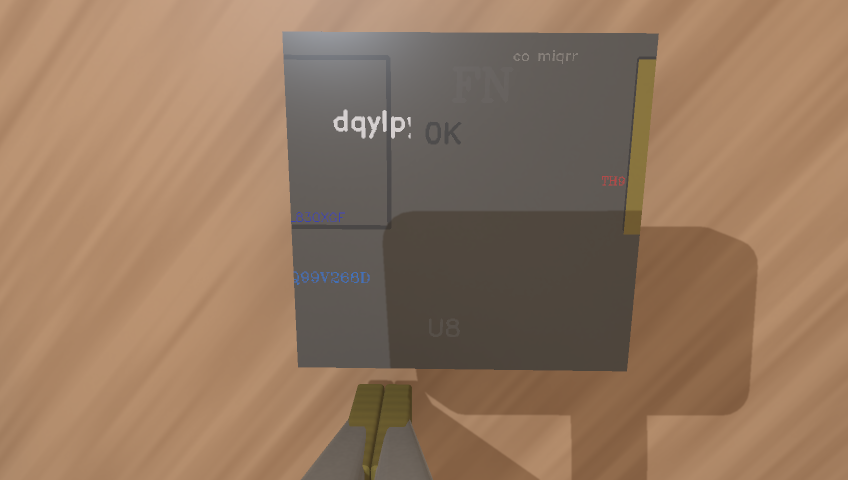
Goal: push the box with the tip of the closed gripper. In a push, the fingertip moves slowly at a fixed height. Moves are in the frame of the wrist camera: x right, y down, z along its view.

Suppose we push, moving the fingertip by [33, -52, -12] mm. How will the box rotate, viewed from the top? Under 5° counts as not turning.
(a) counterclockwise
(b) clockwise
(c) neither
a

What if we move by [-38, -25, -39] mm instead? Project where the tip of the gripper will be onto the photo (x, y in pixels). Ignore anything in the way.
[121, 346]
